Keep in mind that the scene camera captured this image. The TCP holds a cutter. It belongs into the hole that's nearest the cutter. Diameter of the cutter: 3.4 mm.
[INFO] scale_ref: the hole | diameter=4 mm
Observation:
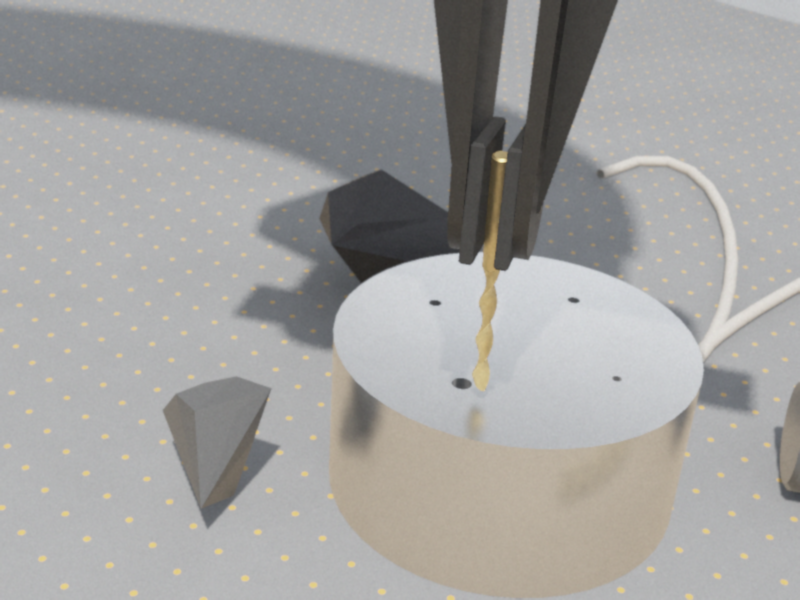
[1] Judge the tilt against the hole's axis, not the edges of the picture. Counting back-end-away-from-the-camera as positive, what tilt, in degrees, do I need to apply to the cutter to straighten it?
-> 7 degrees

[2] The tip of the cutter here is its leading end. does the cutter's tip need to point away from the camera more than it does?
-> no

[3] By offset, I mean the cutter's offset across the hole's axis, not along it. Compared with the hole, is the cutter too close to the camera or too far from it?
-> Too close

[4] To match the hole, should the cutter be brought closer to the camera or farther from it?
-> Farther

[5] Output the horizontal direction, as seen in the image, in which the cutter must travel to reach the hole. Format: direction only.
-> left
